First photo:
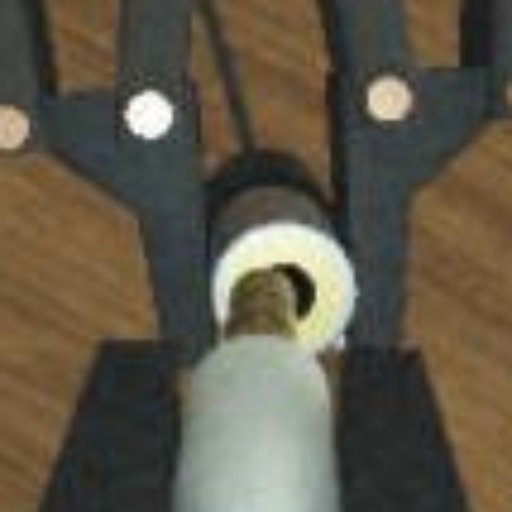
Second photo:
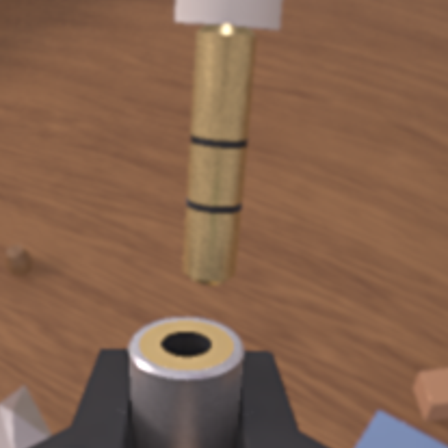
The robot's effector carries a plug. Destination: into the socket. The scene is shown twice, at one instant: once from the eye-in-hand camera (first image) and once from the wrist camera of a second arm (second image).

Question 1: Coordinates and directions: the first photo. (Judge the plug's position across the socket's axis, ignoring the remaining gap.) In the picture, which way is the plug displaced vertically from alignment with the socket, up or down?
Up
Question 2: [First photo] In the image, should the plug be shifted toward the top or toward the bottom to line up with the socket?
Toward the bottom
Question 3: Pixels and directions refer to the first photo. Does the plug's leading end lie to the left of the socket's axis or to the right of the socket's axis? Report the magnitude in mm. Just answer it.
2.7 mm left
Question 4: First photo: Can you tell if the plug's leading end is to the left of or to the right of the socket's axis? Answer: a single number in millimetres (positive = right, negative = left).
-2.7
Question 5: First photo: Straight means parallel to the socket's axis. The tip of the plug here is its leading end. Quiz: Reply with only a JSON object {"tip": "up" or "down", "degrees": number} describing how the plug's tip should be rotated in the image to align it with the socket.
{"tip": "down", "degrees": 4}
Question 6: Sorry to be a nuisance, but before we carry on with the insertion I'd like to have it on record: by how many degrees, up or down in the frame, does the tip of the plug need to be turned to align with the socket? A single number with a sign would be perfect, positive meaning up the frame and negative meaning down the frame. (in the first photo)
-4°
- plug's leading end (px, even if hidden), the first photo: [261, 296]
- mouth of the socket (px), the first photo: [283, 294]
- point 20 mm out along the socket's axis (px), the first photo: [294, 337]
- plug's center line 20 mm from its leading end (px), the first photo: [259, 360]
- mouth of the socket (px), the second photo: [186, 344]
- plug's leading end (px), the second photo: [208, 278]
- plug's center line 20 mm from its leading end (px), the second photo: [221, 113]
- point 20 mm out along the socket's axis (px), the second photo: [188, 199]
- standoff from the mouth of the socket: 10.8 mm
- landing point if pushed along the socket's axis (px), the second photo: [205, 353]
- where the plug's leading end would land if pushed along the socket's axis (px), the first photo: [258, 276]
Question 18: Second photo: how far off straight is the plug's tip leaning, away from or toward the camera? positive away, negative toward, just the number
-4°
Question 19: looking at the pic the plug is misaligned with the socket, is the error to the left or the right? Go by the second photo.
to the right
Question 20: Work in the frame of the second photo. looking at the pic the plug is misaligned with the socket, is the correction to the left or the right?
to the left
